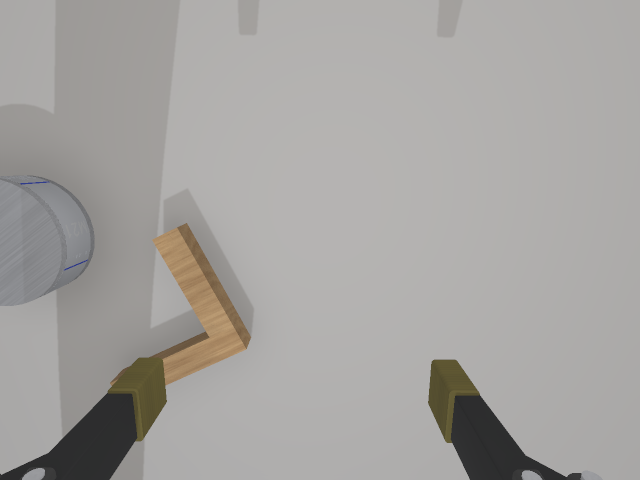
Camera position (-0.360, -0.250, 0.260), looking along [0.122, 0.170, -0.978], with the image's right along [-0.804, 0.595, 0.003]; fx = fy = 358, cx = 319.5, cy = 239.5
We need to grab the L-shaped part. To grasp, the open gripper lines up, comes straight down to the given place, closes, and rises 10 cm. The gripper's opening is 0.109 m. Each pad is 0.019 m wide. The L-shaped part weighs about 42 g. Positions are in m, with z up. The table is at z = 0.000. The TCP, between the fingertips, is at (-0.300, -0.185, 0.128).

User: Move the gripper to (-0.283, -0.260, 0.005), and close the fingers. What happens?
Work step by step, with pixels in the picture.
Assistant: Open fingertips: (148, 216) and (300, 217)
Their height above the table: 0.005 m
Way in: clear.
The fingers overlap it by 0.013 m from their tips.
They only catch its edge, so the first finger pushes it aside.
Answer: A finger catches its edge, and pushes it aside.
